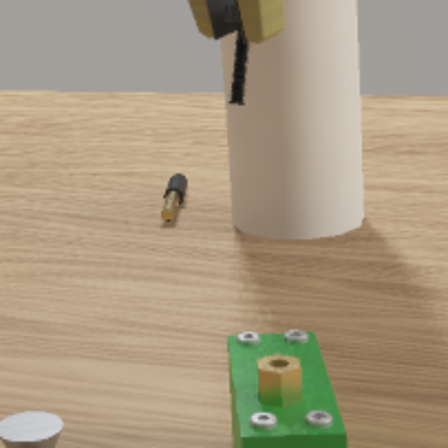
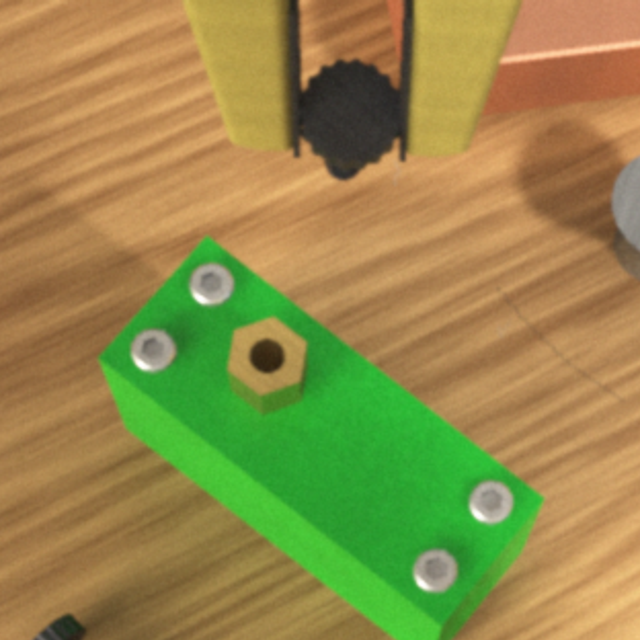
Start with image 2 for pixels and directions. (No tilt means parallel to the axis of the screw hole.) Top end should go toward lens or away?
away
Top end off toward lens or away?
toward
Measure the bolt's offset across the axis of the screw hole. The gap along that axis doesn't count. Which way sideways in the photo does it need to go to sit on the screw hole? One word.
left
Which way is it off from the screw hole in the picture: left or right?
Right
